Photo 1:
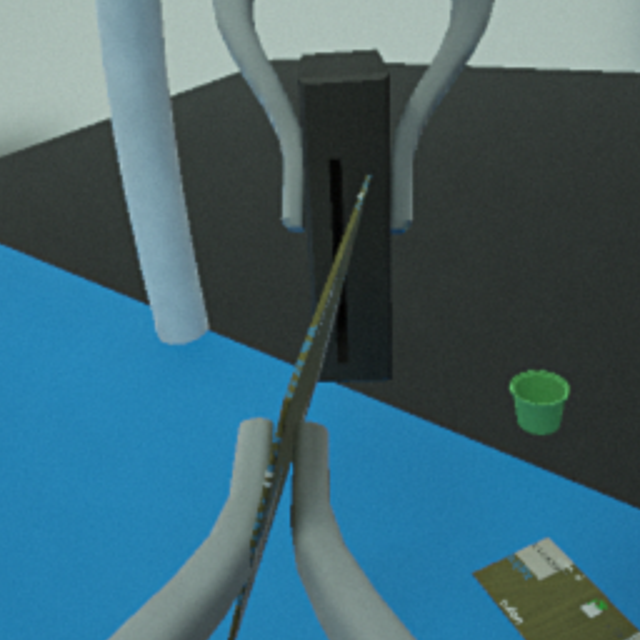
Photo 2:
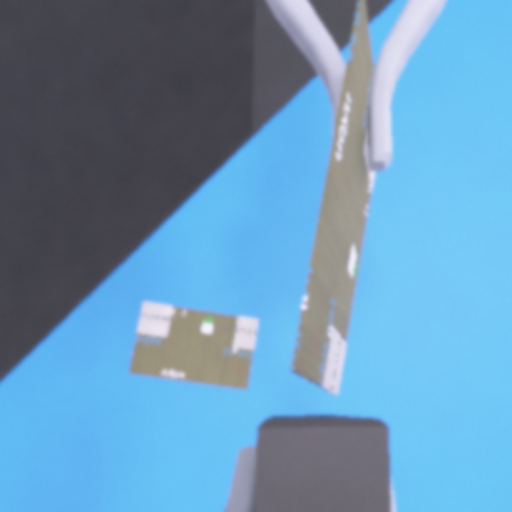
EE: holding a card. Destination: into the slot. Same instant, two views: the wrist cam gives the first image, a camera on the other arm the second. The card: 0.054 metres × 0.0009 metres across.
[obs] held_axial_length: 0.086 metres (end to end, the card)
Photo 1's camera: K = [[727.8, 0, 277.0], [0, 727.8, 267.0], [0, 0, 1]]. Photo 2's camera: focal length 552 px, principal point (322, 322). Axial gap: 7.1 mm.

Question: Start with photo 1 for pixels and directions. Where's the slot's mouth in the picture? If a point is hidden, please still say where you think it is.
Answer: (339, 267)
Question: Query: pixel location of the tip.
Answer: (342, 278)
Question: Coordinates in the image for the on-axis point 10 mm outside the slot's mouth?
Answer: (340, 285)
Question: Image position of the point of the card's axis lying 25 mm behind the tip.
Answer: (325, 330)
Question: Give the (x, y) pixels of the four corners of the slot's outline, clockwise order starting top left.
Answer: (328, 159), (341, 158), (349, 363), (337, 364)
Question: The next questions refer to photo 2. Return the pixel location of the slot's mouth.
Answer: (320, 415)
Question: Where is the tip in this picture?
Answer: (318, 385)
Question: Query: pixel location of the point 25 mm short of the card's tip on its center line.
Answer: (335, 286)
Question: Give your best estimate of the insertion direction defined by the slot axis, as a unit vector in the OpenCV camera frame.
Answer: [0.00, 0.99, -0.16]
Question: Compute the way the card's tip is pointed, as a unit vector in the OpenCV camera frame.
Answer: [-0.17, 0.97, -0.18]
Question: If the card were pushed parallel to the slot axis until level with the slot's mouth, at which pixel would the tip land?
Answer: (318, 415)
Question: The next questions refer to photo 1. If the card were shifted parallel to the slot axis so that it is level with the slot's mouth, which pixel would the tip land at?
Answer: (341, 266)
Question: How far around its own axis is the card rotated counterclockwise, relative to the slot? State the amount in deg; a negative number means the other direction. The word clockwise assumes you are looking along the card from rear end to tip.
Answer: -15
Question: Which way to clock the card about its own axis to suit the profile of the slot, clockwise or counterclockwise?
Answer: counterclockwise
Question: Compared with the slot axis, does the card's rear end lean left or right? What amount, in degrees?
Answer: 10 degrees left
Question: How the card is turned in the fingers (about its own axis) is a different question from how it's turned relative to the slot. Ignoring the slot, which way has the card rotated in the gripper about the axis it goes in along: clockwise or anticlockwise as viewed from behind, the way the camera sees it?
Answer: clockwise
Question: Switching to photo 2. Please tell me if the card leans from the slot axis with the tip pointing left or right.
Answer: left
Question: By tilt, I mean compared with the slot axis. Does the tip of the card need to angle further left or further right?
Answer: Further right
